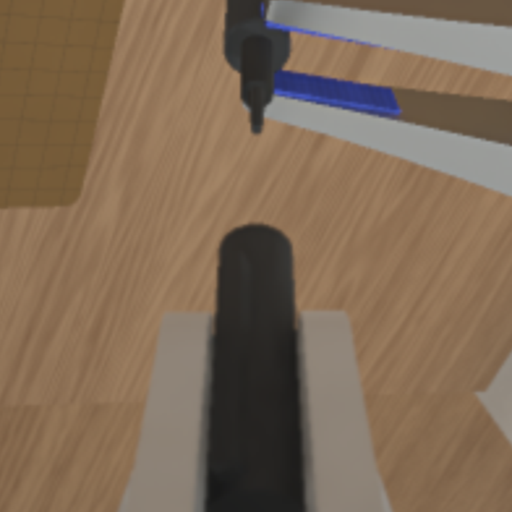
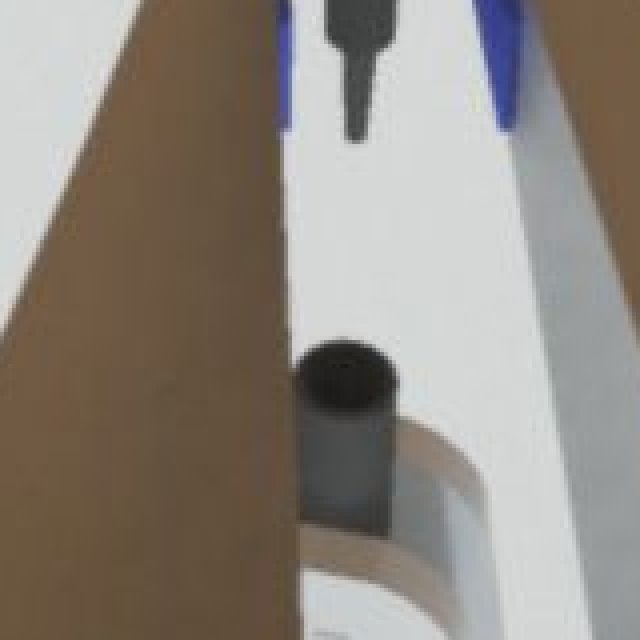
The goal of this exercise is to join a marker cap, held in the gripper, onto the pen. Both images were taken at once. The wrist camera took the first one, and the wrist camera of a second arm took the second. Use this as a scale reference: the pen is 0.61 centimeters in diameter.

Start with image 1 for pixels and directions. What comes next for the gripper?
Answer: It's lined up and straight, so slide it straight on.
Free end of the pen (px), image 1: (256, 129)
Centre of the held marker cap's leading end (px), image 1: (255, 251)
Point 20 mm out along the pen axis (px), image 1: (256, 213)
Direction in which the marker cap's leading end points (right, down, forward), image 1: [-0.01, -0.48, 0.88]
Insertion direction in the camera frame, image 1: [-0.01, -0.48, 0.88]
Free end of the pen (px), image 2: (355, 136)
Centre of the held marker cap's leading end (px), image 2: (345, 377)
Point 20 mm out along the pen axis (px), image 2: (348, 316)
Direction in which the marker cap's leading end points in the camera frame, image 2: [-0.01, -0.84, -0.54]
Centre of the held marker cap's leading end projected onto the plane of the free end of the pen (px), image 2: (355, 135)
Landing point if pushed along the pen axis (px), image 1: (256, 129)
